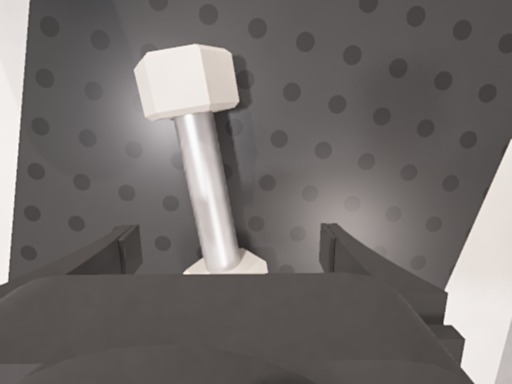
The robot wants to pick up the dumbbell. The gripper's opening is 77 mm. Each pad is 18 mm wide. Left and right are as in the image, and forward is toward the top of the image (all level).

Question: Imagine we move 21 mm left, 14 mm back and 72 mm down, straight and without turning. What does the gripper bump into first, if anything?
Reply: Nothing

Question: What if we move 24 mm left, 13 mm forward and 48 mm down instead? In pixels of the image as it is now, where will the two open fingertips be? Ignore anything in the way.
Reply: (127, 188) and (262, 187)
